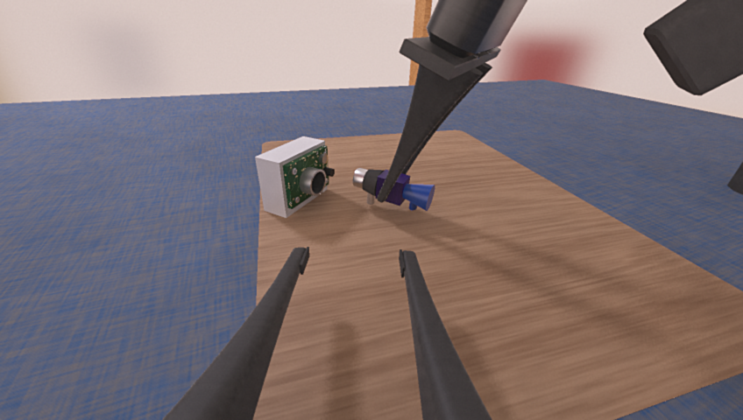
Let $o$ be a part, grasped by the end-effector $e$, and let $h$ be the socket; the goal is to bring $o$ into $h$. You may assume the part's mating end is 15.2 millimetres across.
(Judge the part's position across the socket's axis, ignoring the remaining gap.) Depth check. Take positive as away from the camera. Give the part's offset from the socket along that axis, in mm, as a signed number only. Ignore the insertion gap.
+21
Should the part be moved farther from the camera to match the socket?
No
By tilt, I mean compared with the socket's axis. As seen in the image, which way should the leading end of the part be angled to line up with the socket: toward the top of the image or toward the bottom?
bottom
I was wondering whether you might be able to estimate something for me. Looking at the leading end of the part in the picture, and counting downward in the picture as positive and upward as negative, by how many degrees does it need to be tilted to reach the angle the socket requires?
+2°
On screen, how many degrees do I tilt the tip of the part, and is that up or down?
2°, down
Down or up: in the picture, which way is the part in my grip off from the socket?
up
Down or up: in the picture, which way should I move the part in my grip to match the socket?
down
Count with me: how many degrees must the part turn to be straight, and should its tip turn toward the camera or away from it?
3 degrees, away from the camera.
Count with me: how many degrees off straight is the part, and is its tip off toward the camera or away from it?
3 degrees, toward the camera.
